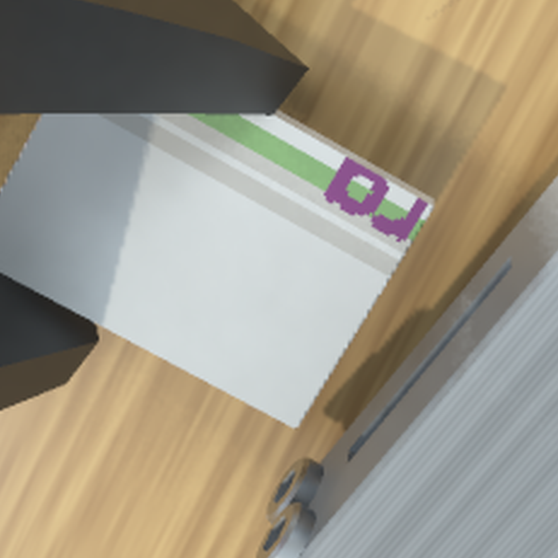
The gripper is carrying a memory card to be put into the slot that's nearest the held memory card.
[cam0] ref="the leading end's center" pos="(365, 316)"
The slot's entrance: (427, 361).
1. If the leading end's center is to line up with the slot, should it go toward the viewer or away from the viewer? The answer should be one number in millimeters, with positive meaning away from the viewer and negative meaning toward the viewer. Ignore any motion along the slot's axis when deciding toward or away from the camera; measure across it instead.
-0.8
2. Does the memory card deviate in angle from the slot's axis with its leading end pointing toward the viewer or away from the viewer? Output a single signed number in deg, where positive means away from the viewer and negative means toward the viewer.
-5.5
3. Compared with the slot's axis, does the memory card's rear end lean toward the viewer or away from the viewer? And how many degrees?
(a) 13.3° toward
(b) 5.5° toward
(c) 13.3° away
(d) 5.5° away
d
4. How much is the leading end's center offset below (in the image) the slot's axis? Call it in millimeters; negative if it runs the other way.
-0.4
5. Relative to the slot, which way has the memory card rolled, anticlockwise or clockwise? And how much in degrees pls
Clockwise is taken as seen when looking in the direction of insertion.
Anticlockwise, 5.6°
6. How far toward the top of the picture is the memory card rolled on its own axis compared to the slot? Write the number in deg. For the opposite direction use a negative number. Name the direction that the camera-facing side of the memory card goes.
5.6
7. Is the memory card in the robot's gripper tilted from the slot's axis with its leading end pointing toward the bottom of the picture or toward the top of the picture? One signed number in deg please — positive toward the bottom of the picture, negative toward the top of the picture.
-3.9
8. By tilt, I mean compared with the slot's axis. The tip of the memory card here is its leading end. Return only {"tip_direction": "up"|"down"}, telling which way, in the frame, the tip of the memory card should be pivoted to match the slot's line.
{"tip_direction": "down"}
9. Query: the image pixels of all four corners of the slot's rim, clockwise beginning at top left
(510, 255), (511, 267), (346, 464), (349, 449)
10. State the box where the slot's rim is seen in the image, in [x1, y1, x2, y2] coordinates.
[346, 255, 511, 464]
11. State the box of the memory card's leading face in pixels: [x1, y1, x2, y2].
[296, 199, 435, 429]
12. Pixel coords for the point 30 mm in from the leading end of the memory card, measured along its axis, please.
(54, 144)
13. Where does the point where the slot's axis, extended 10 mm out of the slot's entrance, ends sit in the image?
(333, 301)
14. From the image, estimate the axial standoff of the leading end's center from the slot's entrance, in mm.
6.8 mm
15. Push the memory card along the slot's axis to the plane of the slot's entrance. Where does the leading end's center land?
(427, 356)
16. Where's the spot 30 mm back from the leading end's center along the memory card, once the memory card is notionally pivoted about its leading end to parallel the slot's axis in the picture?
(65, 122)
